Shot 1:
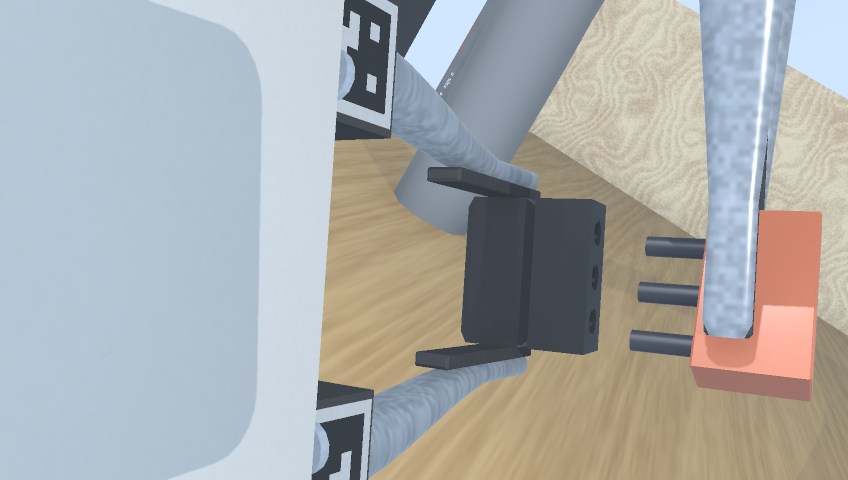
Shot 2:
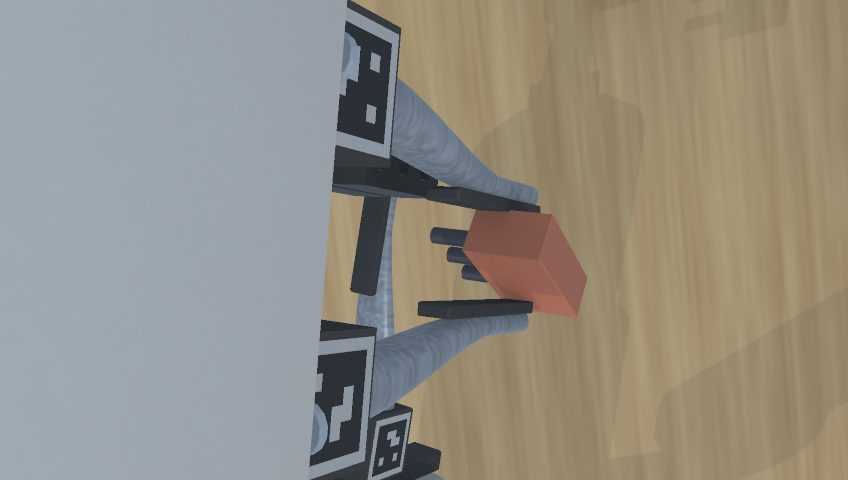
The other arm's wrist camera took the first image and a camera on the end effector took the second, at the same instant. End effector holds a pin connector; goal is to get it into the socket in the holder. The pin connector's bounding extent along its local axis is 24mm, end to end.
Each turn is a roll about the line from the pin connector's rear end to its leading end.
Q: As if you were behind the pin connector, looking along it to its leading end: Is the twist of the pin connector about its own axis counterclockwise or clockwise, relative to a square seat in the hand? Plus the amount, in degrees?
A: 25° clockwise
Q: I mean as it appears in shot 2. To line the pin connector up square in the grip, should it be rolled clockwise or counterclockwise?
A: Counterclockwise
